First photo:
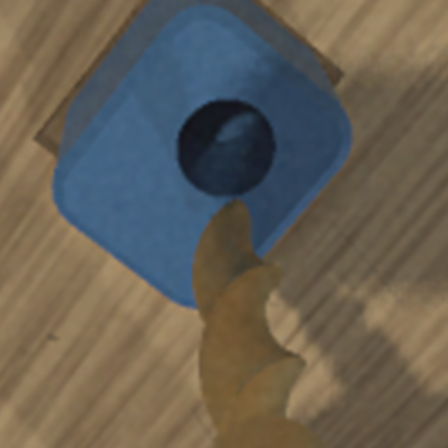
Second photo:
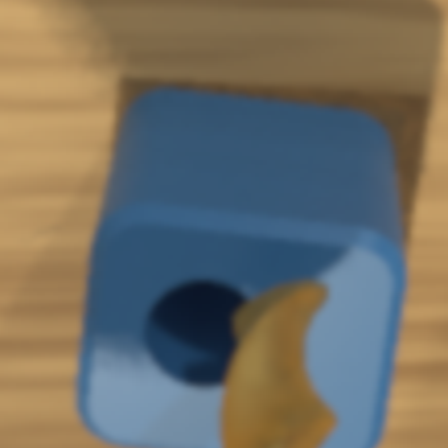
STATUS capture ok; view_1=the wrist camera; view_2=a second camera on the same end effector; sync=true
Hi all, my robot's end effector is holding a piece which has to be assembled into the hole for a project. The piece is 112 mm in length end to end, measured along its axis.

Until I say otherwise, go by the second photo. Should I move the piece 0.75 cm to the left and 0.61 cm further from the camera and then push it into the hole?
Yes. It's already straight, so go ahead.

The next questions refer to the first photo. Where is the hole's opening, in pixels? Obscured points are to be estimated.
[225, 149]

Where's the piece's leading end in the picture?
[231, 239]

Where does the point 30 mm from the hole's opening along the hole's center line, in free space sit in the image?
[239, 221]

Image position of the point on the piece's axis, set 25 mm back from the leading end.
[243, 312]

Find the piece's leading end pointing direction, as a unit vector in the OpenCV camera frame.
[0.01, -0.46, 0.89]

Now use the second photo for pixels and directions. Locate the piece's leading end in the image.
[281, 308]

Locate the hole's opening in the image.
[204, 334]

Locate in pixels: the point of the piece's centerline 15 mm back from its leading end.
[280, 380]

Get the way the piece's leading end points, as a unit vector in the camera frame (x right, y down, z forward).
[0.00, -0.29, 0.96]

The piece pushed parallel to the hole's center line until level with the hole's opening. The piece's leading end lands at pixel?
[281, 283]

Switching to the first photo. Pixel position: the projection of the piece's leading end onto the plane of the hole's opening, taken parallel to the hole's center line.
[229, 226]

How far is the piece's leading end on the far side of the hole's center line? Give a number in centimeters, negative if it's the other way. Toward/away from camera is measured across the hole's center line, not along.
0.96

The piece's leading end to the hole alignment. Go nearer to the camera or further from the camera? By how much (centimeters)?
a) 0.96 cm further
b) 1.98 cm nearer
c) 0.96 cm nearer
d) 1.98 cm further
c
